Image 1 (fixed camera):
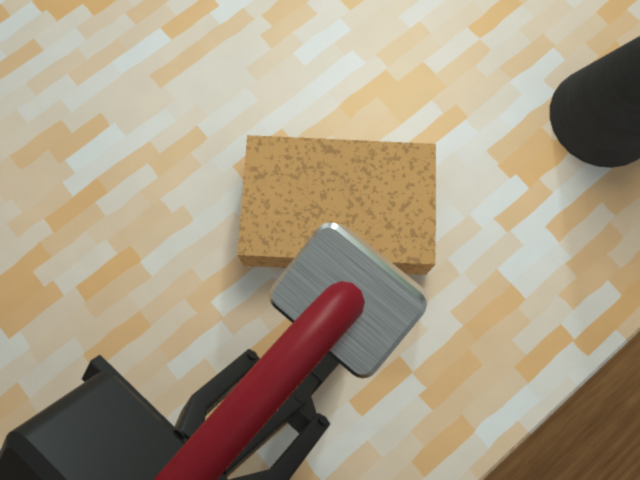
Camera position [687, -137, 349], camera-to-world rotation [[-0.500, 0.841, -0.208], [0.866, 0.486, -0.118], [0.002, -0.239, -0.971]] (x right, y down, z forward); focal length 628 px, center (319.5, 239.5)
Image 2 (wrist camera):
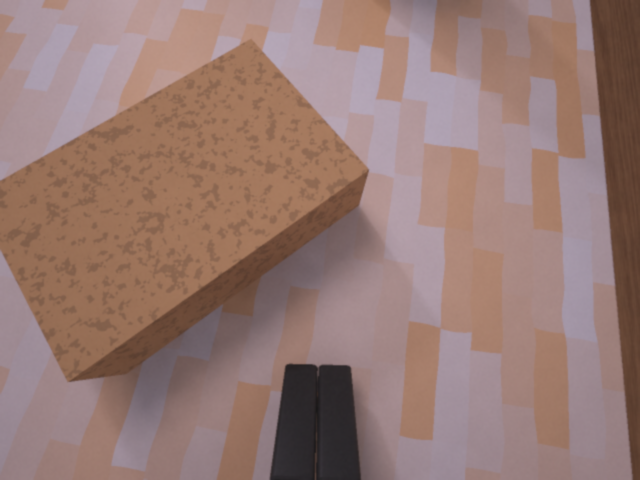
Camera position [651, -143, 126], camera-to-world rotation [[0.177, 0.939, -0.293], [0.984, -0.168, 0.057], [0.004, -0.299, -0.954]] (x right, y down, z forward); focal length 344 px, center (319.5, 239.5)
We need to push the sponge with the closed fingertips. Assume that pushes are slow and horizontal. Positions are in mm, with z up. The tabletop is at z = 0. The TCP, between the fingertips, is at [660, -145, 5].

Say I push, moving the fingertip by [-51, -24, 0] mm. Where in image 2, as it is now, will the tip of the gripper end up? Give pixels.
[230, 243]

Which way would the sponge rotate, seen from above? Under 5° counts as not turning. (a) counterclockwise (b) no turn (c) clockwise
b

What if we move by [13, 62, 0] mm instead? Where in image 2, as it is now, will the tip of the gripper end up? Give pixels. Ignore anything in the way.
[511, 384]

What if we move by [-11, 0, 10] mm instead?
[311, 344]
